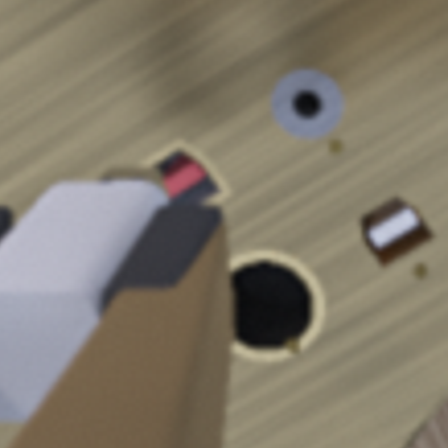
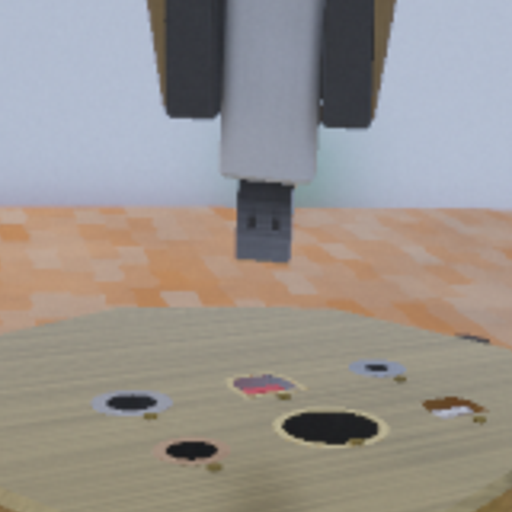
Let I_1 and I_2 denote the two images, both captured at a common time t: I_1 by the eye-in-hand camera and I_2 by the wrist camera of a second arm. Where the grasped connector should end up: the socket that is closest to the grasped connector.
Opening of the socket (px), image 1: x=178, y=183
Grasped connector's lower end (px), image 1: x=134, y=195
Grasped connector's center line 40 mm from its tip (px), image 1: x=25, y=352
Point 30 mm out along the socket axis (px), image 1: x=112, y=280
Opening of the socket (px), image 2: x=262, y=384
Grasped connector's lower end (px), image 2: x=263, y=257
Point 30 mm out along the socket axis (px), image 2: x=265, y=184
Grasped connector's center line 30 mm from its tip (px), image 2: x=274, y=48
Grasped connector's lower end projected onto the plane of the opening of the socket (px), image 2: x=262, y=373
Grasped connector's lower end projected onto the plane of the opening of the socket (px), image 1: x=172, y=145
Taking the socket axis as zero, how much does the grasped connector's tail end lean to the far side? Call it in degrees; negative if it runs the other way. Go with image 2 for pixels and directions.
+1.2
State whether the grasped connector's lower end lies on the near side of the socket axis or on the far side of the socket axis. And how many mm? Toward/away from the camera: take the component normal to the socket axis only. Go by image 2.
Far side, 5.3 mm
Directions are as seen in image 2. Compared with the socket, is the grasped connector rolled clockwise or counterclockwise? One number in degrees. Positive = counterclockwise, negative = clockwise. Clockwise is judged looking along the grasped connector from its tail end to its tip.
-31.8
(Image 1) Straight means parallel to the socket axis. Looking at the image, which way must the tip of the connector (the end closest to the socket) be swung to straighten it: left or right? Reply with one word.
right
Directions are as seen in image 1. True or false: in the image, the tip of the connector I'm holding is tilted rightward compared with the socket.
False
